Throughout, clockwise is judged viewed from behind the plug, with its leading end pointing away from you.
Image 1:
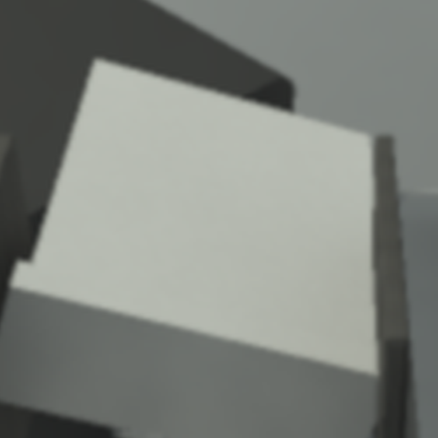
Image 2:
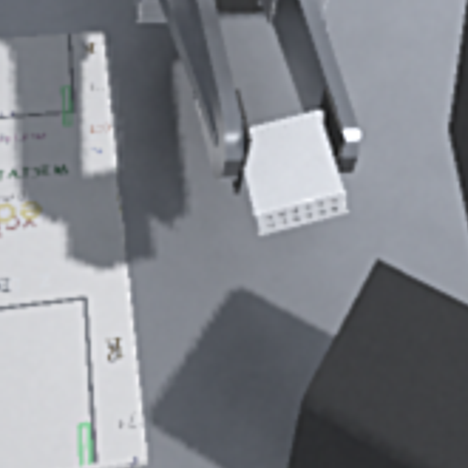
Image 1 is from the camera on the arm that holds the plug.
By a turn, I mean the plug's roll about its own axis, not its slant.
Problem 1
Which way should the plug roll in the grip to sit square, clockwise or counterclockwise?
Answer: counterclockwise
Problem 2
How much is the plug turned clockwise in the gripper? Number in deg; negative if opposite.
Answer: +19
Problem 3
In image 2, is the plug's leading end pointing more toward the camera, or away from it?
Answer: toward
